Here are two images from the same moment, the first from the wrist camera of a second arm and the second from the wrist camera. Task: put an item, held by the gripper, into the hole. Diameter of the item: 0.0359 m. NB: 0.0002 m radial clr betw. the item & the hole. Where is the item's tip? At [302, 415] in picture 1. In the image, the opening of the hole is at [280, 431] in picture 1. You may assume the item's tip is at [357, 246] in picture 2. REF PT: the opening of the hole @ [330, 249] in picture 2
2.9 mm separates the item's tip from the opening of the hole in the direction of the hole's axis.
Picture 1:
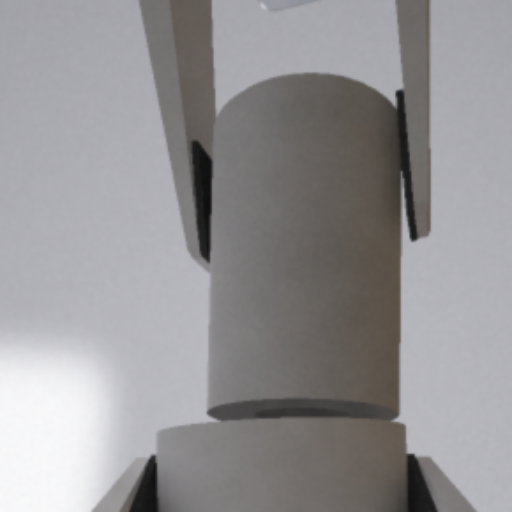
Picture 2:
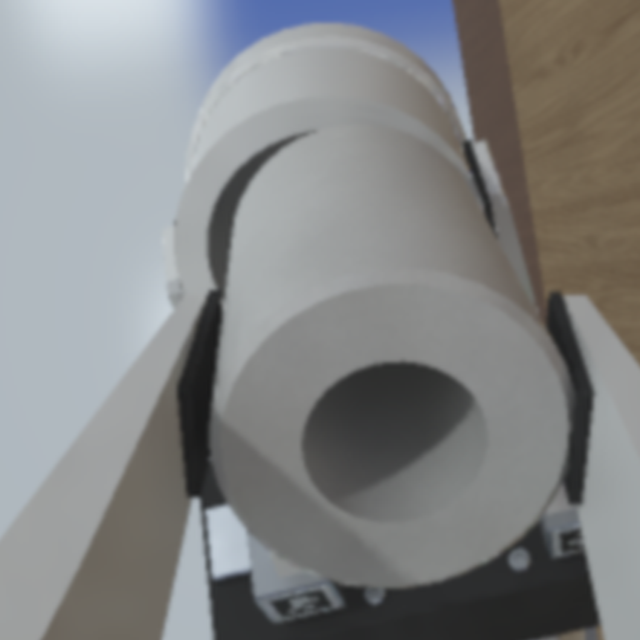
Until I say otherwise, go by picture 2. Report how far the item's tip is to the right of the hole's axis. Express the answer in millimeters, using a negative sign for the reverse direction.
3.9
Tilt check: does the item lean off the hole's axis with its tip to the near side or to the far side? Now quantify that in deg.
Far side, 3°
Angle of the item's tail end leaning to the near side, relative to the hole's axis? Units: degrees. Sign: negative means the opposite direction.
3
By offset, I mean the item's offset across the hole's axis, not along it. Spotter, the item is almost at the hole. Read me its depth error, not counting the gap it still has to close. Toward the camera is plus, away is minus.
+1.5 mm
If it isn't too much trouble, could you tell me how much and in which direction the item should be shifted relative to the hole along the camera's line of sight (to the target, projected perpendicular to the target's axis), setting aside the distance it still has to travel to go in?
1.5 mm away from the camera
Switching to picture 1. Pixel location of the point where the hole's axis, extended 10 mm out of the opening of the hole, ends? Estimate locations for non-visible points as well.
[279, 378]
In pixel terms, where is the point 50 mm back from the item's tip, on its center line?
[306, 156]
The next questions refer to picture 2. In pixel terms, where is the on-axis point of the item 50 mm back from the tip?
[390, 419]
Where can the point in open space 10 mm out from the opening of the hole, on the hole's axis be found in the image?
[330, 278]
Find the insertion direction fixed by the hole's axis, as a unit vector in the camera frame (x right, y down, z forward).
[0.00, -0.44, 0.90]
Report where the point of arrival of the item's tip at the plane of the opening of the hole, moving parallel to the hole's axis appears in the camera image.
[356, 238]
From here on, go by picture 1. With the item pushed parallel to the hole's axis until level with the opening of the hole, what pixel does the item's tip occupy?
[302, 431]
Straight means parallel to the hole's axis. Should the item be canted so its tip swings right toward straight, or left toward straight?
Right
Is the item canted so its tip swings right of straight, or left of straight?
Left
